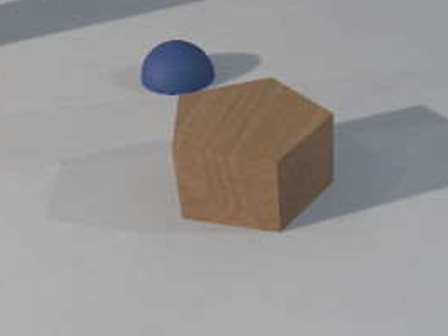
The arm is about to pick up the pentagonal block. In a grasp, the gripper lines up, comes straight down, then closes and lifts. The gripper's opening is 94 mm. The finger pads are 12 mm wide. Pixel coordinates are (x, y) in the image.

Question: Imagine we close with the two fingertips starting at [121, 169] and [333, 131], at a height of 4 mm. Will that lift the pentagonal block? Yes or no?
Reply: Yes
